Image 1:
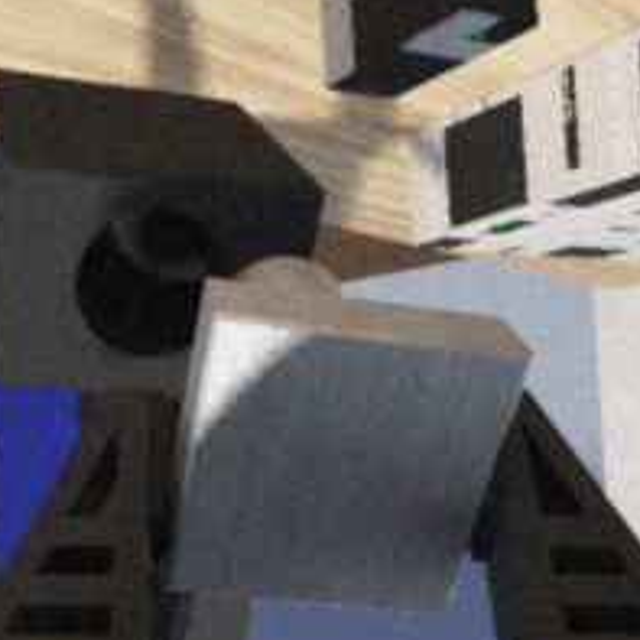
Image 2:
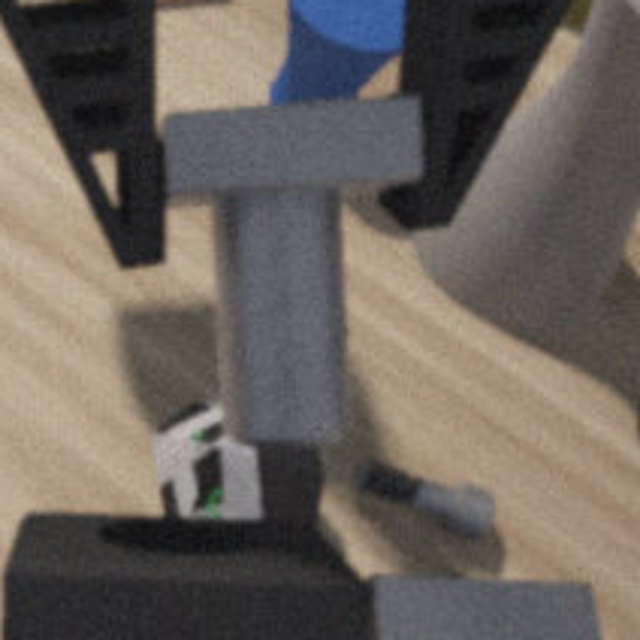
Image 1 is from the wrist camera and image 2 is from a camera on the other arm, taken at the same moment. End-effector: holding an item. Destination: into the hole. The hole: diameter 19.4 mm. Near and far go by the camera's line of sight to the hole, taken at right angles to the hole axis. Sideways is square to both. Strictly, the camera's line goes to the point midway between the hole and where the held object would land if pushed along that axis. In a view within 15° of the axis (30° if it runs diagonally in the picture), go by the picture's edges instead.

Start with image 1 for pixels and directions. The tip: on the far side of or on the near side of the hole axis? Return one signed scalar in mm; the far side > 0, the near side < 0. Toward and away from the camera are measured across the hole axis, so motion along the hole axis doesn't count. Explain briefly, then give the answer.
Image 1: tip at (279, 317), hole at (152, 285)
Image 2: tip at (287, 439), hole at (176, 536)
Let g be the gap along the axis, d the offset away from image 1's camera, and s the offset to the right in image 1
s ≈ 11.8 mm
In image 1 it looks 8.9 mm out along the axis: 0.36 g + 0.93 d - 0.11 s = 8.9
In image 2 it looks 12.5 mm out along the axis: 0.98 g - 0.16 d + 0.14 s = 12.5
Solving: g = 12.1 mm, d = 6.3 mm
=> 6.3

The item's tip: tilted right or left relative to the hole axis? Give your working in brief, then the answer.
Tip at (279, 317)
30 mm back along its center line: (323, 434)
If it were straight, that would be at (353, 432)
The difference has a component of 27.3 px left
At about 10.68 px/mm, that's 27.3 / 10.68 = 2.6 mm
Its back end leans asin(2.6 / 30) = 5° that way, so its tip points right
=> right
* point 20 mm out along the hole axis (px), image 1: (177, 347)
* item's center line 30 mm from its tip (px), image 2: (274, 192)
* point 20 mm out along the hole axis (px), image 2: (181, 372)
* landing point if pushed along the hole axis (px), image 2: (283, 537)
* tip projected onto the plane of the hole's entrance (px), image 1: (257, 282)

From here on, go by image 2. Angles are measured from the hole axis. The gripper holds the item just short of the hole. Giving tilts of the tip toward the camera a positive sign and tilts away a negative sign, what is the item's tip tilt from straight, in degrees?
-2°
